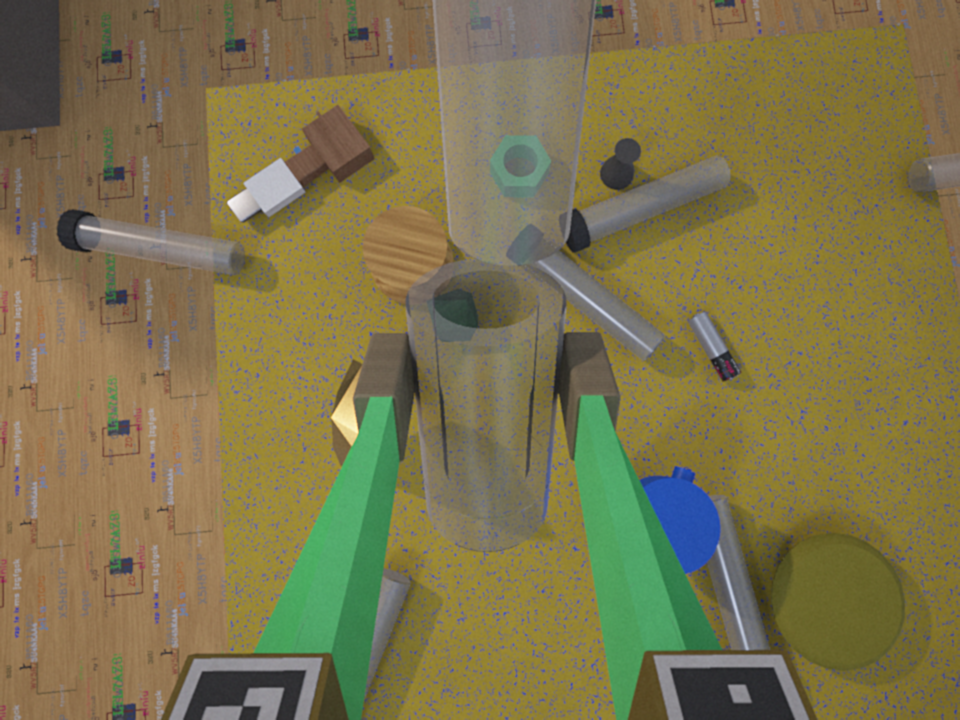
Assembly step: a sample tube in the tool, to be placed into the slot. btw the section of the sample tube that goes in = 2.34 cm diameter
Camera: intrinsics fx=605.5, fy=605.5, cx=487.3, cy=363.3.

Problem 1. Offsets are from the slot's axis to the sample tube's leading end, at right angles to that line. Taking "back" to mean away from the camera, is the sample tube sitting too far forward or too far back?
too far forward
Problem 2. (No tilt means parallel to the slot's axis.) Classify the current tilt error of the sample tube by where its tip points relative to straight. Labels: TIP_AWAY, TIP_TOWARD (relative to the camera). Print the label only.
TIP_AWAY
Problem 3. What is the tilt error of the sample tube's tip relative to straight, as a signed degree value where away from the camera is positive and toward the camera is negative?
+11°
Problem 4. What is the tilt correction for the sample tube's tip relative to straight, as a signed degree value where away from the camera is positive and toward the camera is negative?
-11°
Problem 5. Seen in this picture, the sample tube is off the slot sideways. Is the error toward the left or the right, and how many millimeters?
Toward the right, 4.7 mm
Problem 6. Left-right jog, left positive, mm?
4.7 mm
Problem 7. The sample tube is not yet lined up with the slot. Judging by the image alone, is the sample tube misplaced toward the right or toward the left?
Toward the right
